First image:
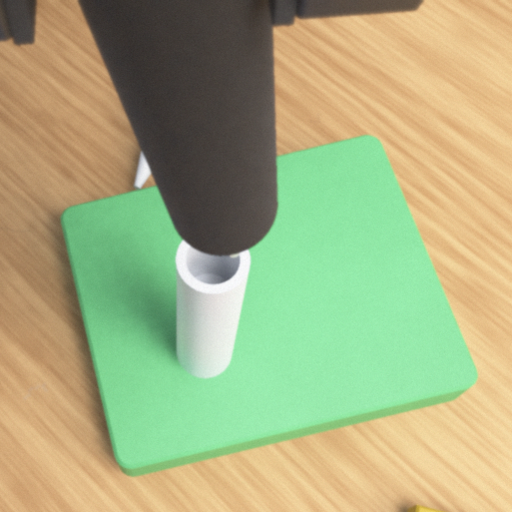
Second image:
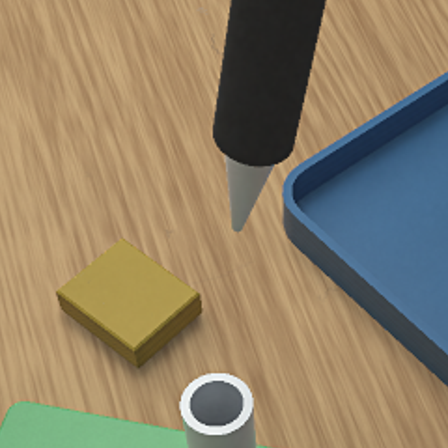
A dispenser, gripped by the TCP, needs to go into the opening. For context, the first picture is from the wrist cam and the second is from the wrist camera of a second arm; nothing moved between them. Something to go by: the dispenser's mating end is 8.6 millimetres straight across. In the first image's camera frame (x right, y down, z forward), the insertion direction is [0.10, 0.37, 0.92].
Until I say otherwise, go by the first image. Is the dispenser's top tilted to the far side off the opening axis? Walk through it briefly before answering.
If it were straight, the dispenser would be seen about 25° from end-on
It's seen about 16° from end-on
Its top leans 25 - 16 = 9° to the near side, so its lower end points to the far side
So: No
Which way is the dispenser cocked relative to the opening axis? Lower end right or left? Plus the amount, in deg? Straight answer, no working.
6° right
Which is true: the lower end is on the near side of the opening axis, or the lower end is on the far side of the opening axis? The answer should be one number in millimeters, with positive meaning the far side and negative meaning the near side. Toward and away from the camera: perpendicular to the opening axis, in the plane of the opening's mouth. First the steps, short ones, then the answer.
The first image: lower end at (233, 251), opening at (212, 259)
The second image: lower end at (237, 228), opening at (216, 403)
Let g be the gap along the axis, d the offset away from the first image's camera, and s the offset to the right in the first image
s ≈ 2.9 mm
In the first image it looks 1.4 mm out along the axis: 0.4 g + 0.91 d - 0.02 s = 1.4
In the second image it looks 27.4 mm out along the axis: 0.52 g - 0.62 d + 0.58 s = 27.4
Solving: g = 33.7 mm, d = -13.2 mm
So: -13.2
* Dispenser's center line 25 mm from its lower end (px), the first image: (219, 185)
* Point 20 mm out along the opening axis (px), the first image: (217, 207)
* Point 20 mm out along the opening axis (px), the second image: (208, 340)
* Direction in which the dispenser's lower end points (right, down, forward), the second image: [-0.22, 0.57, 0.79]
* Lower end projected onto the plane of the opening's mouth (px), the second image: (246, 345)
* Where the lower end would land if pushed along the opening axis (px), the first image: (221, 331)
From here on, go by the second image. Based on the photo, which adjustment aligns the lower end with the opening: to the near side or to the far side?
Near side
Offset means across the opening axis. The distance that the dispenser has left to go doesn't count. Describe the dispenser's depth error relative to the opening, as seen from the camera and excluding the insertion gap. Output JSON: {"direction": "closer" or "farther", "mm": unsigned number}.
{"direction": "farther", "mm": 11.9}
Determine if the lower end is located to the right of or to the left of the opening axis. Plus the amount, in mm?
6.5 mm right
